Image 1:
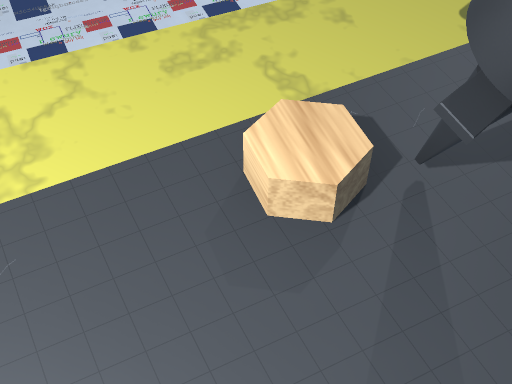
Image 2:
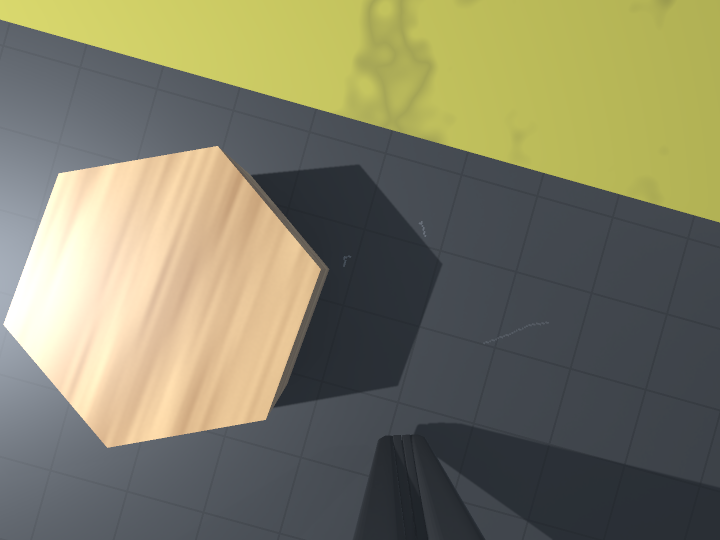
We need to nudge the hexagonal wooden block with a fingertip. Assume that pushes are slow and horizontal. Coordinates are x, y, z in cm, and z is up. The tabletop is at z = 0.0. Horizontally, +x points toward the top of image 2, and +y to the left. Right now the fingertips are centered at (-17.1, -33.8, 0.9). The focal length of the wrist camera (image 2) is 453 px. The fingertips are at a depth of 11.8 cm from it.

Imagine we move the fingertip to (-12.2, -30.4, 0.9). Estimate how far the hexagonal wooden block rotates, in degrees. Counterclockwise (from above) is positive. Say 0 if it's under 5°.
17

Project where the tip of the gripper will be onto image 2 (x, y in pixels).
(272, 254)

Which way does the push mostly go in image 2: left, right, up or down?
up

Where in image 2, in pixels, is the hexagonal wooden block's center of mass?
(188, 293)

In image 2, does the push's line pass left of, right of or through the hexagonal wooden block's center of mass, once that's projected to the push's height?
Right of it

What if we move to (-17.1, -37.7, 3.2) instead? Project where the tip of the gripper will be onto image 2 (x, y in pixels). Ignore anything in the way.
(597, 481)
